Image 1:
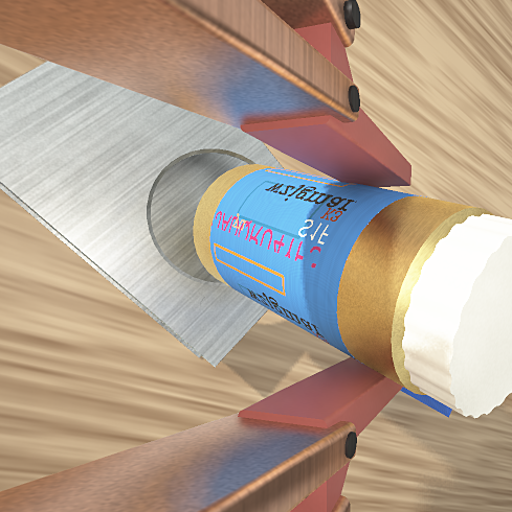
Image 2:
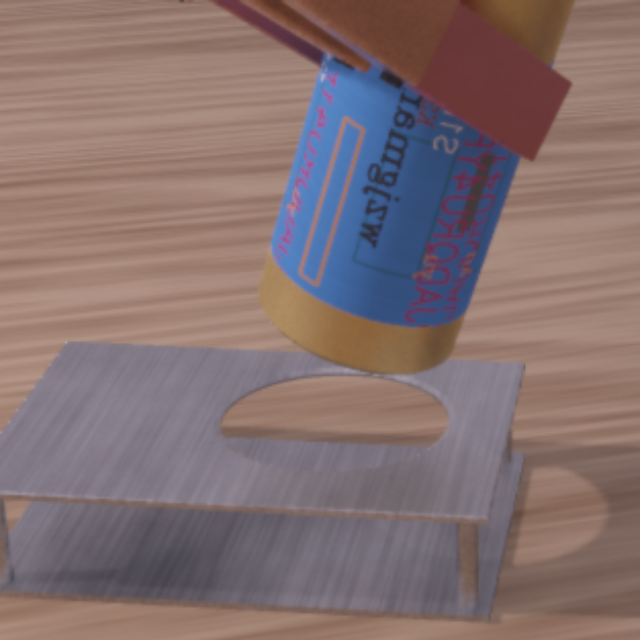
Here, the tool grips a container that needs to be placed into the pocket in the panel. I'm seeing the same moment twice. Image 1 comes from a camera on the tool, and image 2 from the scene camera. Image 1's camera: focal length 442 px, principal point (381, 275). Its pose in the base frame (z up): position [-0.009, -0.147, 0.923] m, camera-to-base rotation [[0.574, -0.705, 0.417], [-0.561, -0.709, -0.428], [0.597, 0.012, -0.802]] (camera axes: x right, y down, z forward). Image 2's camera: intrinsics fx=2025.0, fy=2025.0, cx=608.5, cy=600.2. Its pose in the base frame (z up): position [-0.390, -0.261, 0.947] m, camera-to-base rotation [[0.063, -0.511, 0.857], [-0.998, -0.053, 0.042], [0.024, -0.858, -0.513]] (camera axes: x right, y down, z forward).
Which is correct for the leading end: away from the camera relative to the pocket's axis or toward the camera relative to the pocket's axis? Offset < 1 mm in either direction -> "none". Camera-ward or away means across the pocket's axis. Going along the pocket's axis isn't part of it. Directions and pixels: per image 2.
toward

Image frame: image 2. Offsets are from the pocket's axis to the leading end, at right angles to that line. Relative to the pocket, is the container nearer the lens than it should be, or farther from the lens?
Nearer

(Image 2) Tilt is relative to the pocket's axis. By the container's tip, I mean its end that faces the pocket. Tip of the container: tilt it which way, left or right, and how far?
17° to the right

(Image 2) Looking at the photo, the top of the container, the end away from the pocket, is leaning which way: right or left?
right

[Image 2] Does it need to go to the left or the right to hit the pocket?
left

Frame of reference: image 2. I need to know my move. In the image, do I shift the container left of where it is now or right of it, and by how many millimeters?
Left of it, 5.7 mm

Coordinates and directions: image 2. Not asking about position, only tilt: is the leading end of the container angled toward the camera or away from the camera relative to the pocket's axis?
away
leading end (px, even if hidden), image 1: (252, 227)
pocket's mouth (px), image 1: (223, 218)
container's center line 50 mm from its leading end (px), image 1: (338, 259)
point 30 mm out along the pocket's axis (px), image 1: (248, 210)
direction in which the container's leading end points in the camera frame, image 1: [-0.71, -0.27, 0.65]
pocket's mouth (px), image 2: (334, 416)
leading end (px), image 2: (355, 323)
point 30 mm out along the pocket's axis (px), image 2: (329, 300)
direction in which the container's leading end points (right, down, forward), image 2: [-0.33, 0.77, 0.54]
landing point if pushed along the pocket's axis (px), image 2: (359, 421)
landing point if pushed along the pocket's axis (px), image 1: (230, 231)
